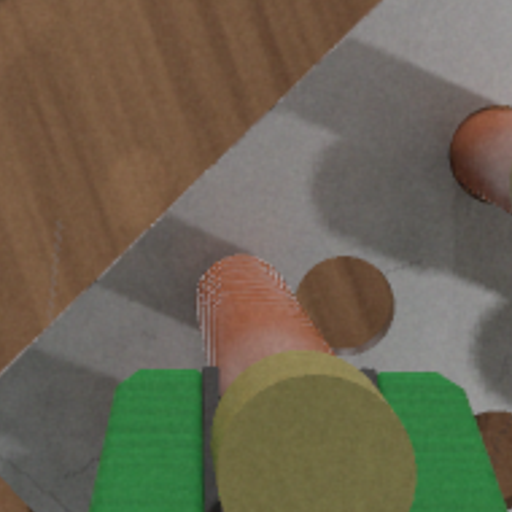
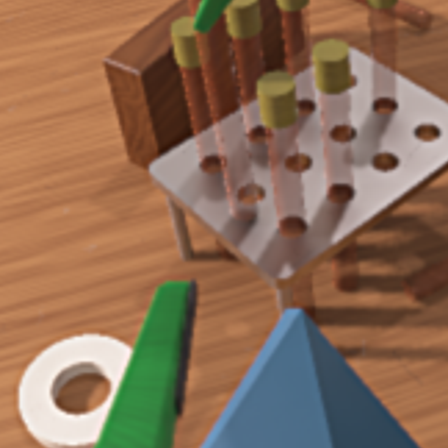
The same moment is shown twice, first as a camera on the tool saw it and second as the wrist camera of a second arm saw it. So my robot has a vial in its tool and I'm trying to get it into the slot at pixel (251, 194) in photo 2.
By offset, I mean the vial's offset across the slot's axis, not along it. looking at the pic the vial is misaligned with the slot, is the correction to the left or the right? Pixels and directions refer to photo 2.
to the right
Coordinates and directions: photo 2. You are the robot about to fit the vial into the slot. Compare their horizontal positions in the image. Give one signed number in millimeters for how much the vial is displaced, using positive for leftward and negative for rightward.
+2.6 mm
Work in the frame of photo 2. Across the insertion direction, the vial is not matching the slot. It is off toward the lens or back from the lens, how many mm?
Toward the lens, 9.2 mm.
